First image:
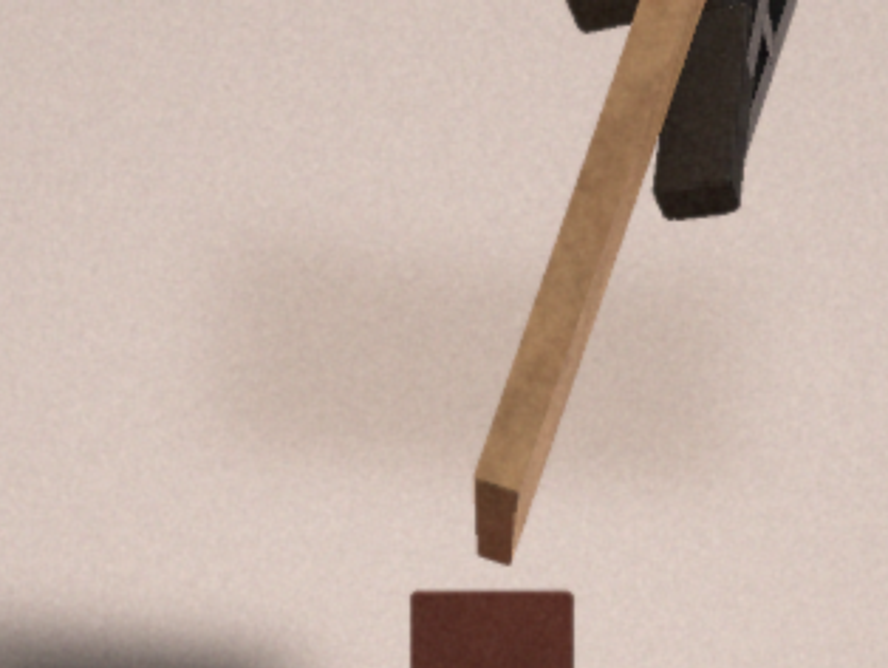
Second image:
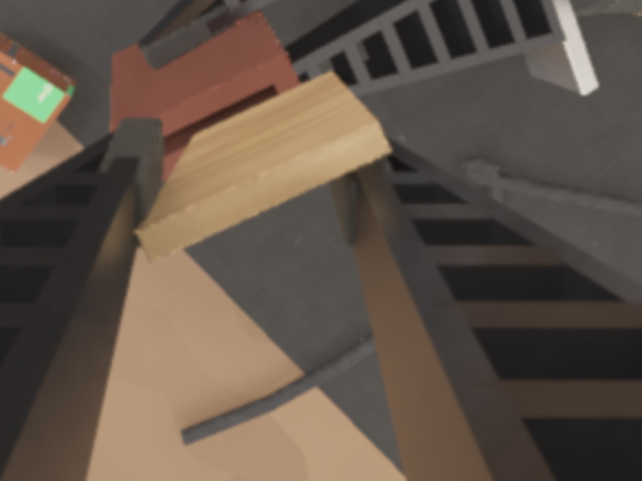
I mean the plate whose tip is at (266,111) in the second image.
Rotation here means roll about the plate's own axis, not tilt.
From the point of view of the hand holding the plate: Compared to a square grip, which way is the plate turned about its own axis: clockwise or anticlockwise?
anticlockwise
